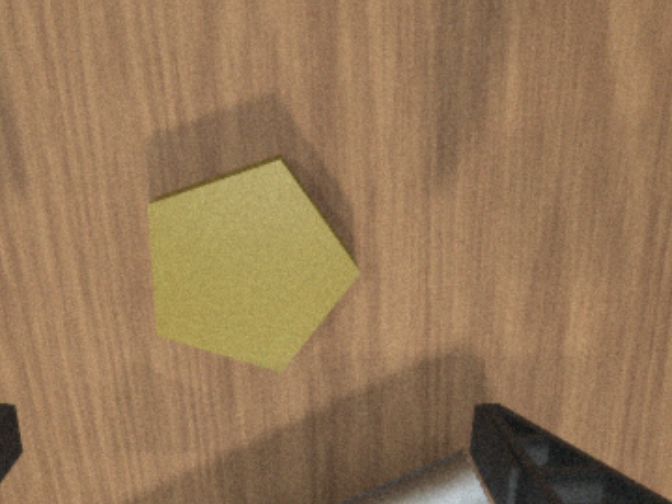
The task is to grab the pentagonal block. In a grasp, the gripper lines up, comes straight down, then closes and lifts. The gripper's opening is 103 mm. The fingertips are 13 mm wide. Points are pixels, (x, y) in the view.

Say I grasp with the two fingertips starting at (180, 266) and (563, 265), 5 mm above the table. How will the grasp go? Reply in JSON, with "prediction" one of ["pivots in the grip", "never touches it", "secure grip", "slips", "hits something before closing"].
{"prediction": "hits something before closing"}
